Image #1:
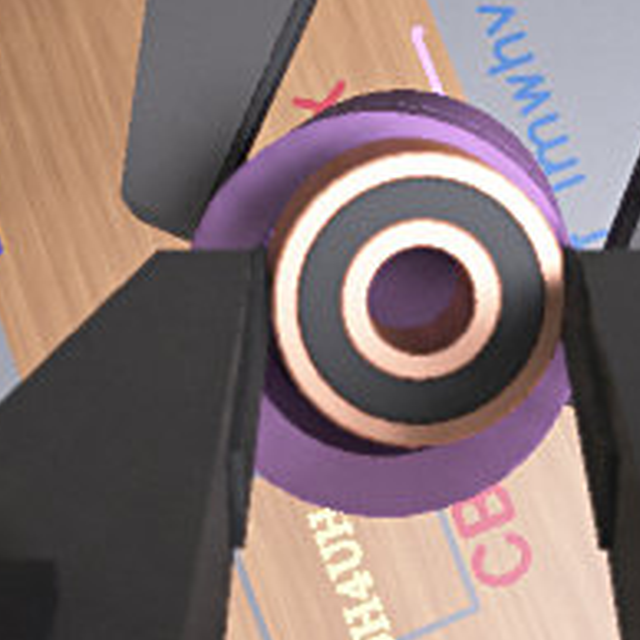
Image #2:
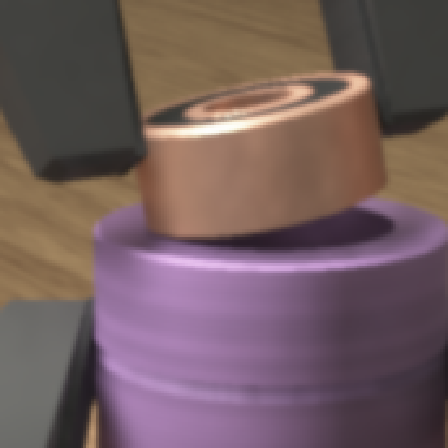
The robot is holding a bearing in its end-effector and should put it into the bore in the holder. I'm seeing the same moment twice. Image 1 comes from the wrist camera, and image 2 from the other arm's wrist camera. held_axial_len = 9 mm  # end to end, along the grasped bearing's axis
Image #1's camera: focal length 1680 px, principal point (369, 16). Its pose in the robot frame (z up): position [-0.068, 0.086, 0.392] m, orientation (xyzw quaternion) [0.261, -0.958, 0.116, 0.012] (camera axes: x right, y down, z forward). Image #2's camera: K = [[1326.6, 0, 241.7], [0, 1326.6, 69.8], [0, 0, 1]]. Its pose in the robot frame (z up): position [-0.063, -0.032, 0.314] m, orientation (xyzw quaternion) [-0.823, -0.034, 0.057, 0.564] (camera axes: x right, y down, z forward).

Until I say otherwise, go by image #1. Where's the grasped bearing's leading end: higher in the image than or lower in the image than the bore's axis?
higher
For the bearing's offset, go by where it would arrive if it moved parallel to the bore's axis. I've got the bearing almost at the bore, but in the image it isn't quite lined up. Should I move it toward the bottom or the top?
bottom
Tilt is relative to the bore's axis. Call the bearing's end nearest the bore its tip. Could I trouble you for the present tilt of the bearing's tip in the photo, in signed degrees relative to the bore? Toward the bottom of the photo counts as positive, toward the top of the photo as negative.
-2°
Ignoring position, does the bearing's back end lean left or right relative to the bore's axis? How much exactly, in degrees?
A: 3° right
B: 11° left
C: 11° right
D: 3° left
C
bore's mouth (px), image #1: (379, 316)
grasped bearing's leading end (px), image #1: (405, 275)
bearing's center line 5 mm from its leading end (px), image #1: (414, 289)
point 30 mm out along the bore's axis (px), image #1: (347, 408)
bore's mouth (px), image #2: (271, 222)
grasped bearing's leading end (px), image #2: (266, 199)
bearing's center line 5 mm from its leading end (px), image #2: (256, 143)
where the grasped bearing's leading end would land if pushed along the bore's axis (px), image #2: (266, 233)
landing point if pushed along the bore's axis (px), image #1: (407, 269)
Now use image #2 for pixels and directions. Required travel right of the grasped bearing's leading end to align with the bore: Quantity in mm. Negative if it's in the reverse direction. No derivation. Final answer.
0.5
